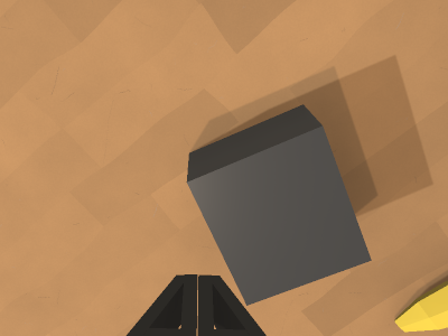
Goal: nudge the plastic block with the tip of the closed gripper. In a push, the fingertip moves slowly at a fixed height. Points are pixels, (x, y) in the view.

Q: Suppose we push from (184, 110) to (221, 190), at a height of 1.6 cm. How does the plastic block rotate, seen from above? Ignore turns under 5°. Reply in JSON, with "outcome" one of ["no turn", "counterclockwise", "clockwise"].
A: {"outcome": "counterclockwise"}
